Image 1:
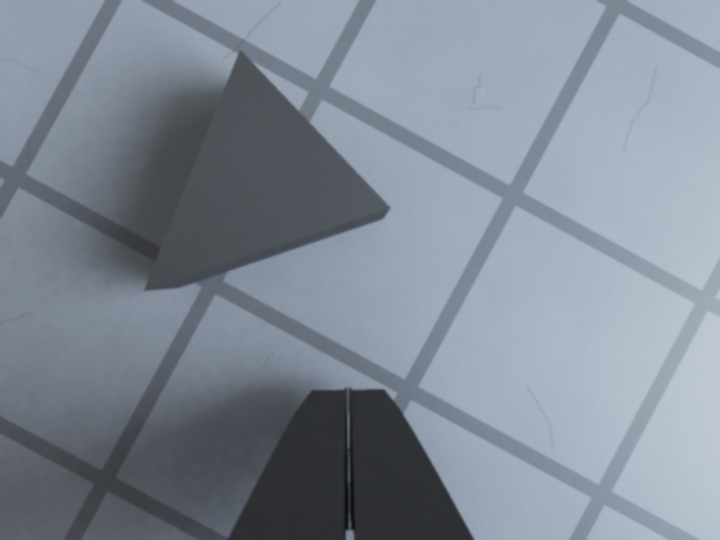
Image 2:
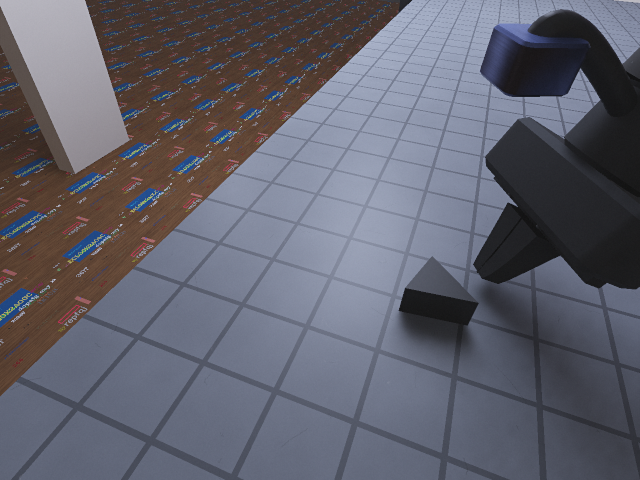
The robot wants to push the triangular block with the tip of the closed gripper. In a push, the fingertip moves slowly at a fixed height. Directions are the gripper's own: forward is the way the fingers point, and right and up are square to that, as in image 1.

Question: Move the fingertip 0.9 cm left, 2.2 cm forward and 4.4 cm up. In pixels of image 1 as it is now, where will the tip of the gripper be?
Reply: (300, 184)

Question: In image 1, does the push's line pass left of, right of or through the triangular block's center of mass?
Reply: Right of it

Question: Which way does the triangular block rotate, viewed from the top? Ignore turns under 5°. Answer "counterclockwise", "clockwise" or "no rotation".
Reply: counterclockwise
